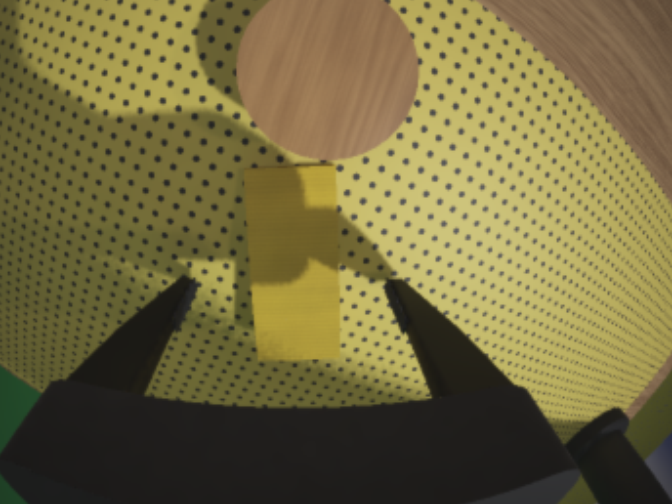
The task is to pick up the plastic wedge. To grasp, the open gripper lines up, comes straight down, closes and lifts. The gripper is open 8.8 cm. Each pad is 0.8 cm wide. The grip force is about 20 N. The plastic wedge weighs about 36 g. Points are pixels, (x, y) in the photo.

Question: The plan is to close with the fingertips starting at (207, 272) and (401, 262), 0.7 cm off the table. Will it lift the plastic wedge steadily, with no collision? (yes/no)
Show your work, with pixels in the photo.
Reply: Way in: clear.
The fingers overlap it by 0.6 cm from their tips.
Width at the pads: 3.8 cm
Once gripped, the pads press on it head-on.
Weight: about 36 g
Center of mass: (295, 287), 0.9 cm horizontally from the middle of where it's gripped
The pads can hold that.
Answer: yes
